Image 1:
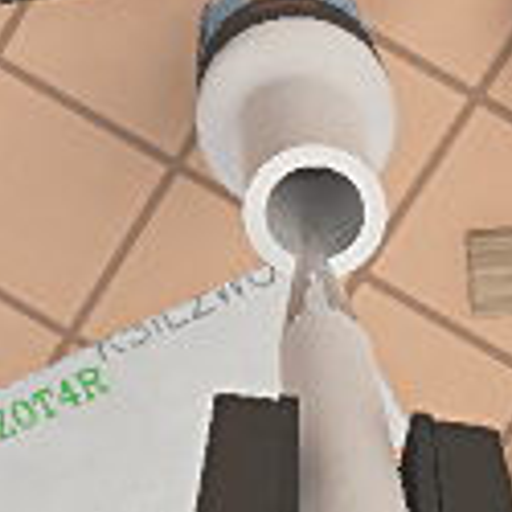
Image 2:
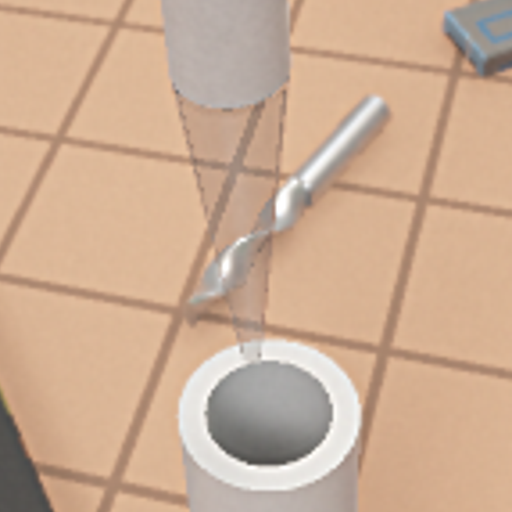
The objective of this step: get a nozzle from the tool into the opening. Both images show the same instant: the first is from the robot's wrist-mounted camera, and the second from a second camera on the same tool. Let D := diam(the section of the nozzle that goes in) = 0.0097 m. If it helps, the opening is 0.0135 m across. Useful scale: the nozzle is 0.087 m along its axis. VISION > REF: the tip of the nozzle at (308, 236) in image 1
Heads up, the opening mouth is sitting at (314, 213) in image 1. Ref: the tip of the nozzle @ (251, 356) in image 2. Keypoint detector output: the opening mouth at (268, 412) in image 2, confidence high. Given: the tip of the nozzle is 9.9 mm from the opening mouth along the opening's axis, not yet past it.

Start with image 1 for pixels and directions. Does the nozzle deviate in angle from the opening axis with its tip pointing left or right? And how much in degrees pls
0.6 deg right
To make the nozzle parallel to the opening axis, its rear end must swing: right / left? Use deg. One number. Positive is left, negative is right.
-0.6
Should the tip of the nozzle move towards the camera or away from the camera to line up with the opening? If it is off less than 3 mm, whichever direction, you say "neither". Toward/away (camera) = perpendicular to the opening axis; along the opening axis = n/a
neither
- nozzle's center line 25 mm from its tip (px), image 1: (318, 308)
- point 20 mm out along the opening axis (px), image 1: (324, 264)
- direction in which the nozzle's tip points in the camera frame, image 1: [0.12, -0.17, 0.98]
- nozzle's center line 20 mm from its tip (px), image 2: (241, 218)
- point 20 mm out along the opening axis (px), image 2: (262, 287)
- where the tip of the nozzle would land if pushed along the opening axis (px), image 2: (254, 414)
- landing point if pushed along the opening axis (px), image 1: (303, 212)
